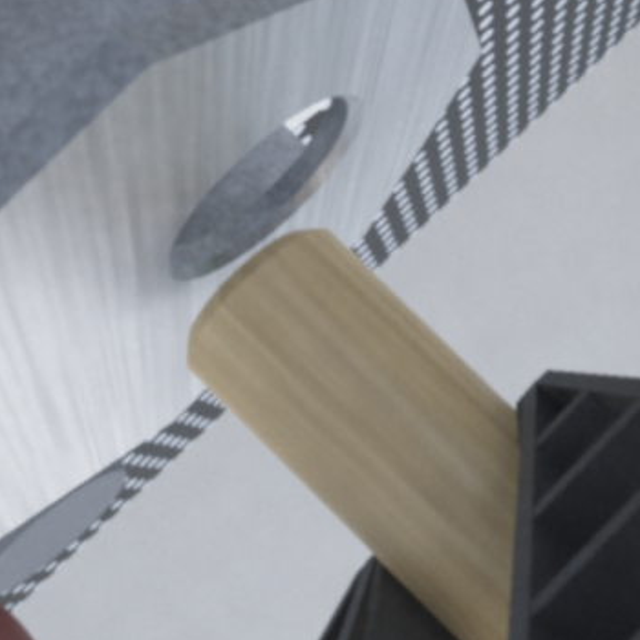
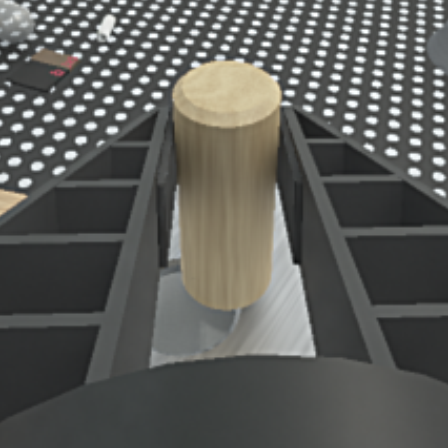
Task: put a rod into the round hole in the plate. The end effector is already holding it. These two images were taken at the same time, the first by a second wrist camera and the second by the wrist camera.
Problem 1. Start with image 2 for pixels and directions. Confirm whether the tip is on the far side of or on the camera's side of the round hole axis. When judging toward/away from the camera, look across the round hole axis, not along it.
Far side
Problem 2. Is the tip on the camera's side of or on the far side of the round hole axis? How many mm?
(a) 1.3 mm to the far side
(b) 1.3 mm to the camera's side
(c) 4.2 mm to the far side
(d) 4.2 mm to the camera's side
c
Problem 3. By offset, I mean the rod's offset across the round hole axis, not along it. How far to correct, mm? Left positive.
10.7 mm
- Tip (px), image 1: (249, 288)
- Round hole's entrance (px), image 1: (268, 189)
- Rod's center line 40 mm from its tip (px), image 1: (497, 533)
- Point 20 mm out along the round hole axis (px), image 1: (392, 317)
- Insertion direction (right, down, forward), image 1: [-0.70, -0.71, 0.10]
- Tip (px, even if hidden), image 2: (226, 276)
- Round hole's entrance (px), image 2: (183, 303)
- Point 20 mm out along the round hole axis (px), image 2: (183, 247)
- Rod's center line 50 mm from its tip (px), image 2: (226, 119)
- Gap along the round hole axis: 4.9 mm
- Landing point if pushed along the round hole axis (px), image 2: (226, 289)
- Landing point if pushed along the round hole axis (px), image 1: (220, 258)
